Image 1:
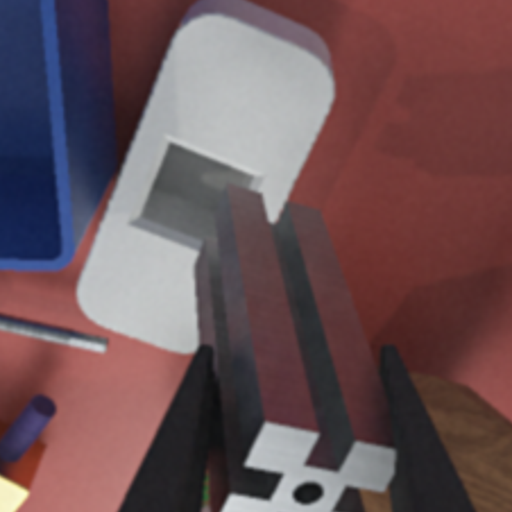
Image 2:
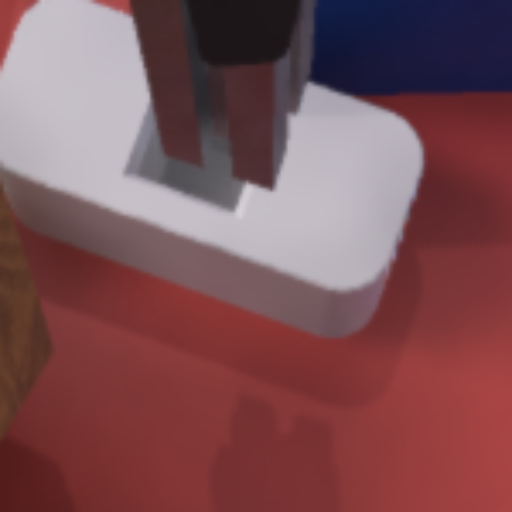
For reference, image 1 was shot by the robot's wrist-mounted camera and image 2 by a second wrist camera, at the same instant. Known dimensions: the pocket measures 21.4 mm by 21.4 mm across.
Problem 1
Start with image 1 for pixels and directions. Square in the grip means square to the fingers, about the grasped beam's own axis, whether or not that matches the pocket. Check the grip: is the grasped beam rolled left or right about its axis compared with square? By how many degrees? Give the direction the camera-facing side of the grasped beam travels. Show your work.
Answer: Across its tip, its midline runs from [209, 225] to [301, 251]
Square in the fingers, that would run from [206, 242] to [305, 235]
So it's rolled about 22° right
Answer: right, 22°
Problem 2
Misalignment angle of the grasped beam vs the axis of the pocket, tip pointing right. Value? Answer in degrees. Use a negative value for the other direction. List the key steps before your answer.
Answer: Tip at [256, 238]
50 mm back along its center line: [290, 404]
If it were straight, that would be at [242, 393]
The difference has a component of 50.2 px right
At about 6.66 px/mm, that's 50.2 / 6.66 = 7.5 mm
Its rear end leans asin(7.5 / 50) = 9° that way, so its tip points left
Answer: -9
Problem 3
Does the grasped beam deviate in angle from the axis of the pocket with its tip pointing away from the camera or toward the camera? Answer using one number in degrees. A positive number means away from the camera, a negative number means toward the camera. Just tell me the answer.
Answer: -1
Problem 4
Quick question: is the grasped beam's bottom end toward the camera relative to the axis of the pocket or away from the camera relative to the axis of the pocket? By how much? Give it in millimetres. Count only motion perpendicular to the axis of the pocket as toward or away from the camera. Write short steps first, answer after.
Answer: Image 1: tip at [256, 238], pocket at [195, 199]
Image 2: tip at [236, 112], pocket at [203, 138]
Let g be the gap along the axis, d the offset away from image 1's camera, and s the offset to the right in image 1
s ≈ 14.6 mm
In image 1 it looks 4.5 mm out along the axis: 0.43 g + 0.9 d - 0.07 s = 4.5
In image 2 it looks 3.5 mm out along the axis: 0.55 g + 0.14 d - 0.82 s = 3.5
Solving: g = 30.2 mm, d = -8.3 mm
Answer: toward, 8.3 mm
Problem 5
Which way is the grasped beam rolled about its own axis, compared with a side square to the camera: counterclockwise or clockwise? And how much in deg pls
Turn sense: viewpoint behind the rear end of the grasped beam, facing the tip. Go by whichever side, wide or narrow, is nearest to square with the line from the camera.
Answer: clockwise, 31°
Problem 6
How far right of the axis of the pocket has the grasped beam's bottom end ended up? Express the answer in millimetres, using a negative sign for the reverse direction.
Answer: 14.6
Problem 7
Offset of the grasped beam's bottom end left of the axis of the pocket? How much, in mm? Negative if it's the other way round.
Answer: -14.6
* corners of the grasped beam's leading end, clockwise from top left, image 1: [226, 182], [320, 210], [284, 290], [193, 266]
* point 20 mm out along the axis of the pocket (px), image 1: [185, 238]
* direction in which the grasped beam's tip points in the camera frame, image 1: [-0.14, -0.46, 0.87]
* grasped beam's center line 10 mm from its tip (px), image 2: [234, 80]
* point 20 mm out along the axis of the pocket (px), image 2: [200, 66]
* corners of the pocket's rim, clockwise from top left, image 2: [171, 70], [271, 107], [235, 206], [135, 169]
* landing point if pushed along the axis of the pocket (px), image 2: [235, 215]
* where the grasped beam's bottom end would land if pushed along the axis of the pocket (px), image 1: [262, 178]
